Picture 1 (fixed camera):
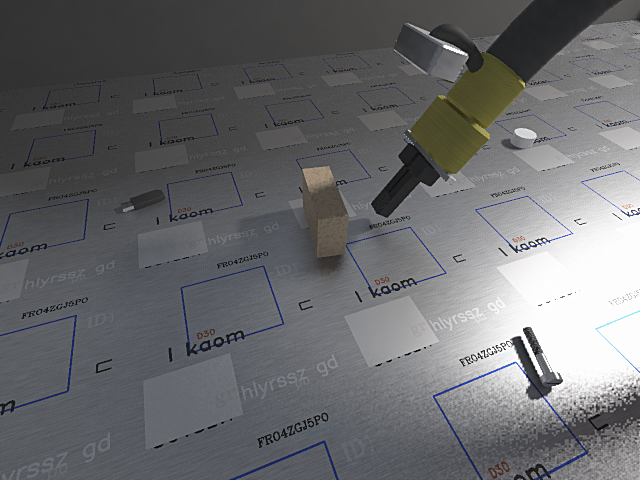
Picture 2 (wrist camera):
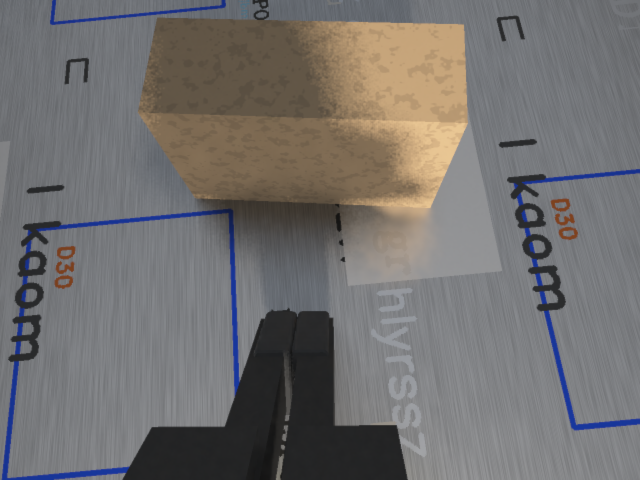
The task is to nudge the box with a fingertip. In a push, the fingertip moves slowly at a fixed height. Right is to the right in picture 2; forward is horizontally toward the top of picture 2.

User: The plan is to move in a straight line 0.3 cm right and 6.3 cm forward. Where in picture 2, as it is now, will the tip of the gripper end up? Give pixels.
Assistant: [311, 149]

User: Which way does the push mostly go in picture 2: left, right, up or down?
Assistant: up

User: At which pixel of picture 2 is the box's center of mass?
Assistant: [309, 124]

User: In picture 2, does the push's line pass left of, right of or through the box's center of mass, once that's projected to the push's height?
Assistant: Through it

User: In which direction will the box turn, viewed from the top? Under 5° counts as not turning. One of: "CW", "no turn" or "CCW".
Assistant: no turn
